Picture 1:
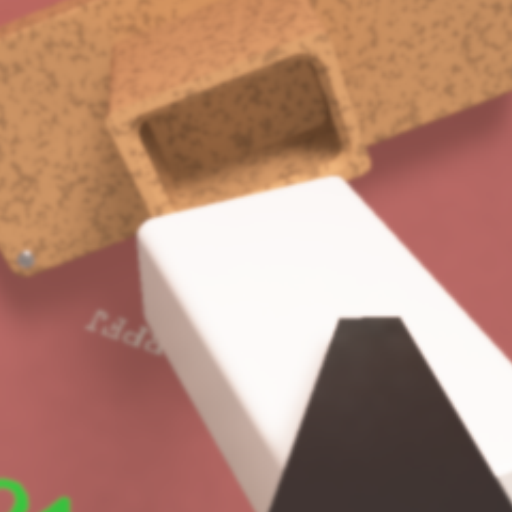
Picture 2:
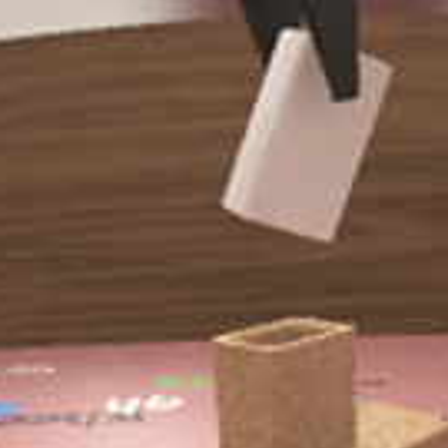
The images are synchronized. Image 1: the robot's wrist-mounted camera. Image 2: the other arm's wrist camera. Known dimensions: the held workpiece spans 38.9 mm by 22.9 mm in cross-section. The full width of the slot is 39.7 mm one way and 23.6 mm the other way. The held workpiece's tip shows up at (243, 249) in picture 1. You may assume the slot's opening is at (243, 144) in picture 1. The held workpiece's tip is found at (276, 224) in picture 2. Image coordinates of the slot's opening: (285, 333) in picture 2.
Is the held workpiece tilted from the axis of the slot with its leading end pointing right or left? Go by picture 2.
left
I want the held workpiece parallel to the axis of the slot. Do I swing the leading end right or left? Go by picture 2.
right
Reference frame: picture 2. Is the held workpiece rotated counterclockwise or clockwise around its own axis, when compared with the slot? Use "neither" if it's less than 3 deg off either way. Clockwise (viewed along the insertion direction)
clockwise
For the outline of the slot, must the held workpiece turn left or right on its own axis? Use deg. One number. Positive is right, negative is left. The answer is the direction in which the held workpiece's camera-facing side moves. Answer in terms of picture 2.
18.7
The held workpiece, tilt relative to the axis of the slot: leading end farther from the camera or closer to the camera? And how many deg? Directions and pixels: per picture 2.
0.2 deg closer
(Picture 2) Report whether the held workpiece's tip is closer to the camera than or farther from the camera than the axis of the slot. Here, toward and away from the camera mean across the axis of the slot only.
closer
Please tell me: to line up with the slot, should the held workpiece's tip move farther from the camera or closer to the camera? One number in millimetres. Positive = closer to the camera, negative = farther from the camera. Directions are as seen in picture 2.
-4.2
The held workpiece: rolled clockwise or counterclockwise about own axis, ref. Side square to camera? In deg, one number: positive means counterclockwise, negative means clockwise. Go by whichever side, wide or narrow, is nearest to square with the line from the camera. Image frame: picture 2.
29.6
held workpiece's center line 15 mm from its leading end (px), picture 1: (279, 298)
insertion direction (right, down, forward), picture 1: [-0.15, -0.57, 0.81]
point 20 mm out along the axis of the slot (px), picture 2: (283, 281)
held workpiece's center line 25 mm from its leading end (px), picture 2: (298, 161)
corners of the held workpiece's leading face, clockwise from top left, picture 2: (221, 206), (303, 230), (330, 243), (245, 218)
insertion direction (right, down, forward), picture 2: [0.03, 0.96, 0.29]
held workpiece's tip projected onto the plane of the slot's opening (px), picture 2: (280, 335)
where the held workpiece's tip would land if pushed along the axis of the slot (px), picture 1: (226, 157)
